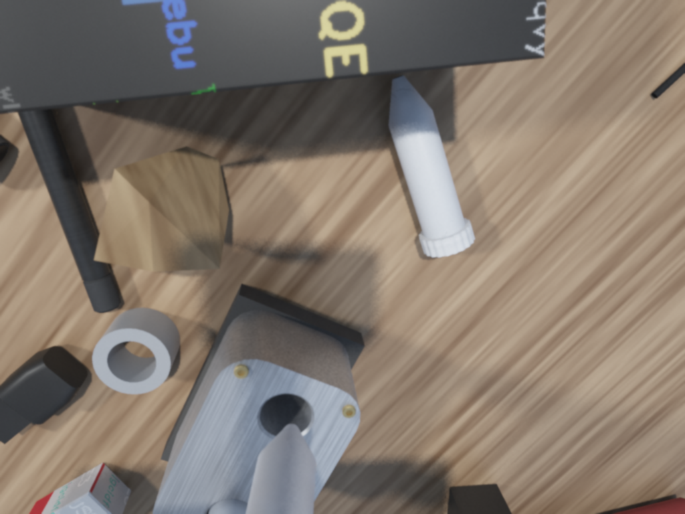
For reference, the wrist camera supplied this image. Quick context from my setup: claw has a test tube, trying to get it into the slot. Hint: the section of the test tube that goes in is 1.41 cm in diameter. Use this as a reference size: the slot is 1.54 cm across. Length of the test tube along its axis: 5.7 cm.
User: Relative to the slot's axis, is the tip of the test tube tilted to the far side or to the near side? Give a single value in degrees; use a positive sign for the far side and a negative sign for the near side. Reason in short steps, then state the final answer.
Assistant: Tip at (291,429)
20 mm back along its center line: (283,488)
If it were straight, that would be at (292,487)
The difference has a component of 1.2 px to the far side
At about 3.54 px/mm, that's 1.2 / 3.54 = 0.3 mm
Its rear end leans asin(0.3 / 20) = 1° that way, so its tip points to the near side
=> -1

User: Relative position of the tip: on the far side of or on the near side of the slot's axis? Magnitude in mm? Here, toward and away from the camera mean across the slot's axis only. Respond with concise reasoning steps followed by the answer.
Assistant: Tip at (291,429), slot at (285,417)
Gap along the axis ≈ 15.7 mm
Pushed straight in, it lands at (291,394)
Its miss has a component of 23.3 px to the near side
Scale that way ≈ 2.9 px/mm
Offset = 23.3 / 2.9 = 8.0 mm
=> 8.0 mm to the near side
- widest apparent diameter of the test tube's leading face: 13 px
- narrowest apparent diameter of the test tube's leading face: 11 px
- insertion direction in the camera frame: [-0.10, -0.33, 0.94]
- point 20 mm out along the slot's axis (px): (285,466)
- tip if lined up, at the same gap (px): (285,454)
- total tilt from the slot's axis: 6°
